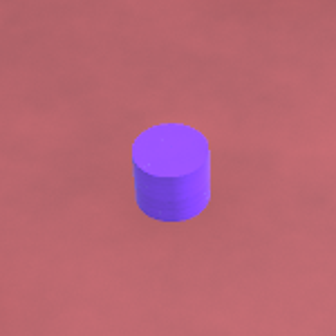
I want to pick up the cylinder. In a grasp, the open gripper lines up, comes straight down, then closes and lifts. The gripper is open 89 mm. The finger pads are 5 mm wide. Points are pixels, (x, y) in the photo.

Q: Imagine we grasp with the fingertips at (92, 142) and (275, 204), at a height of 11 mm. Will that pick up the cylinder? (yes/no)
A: yes
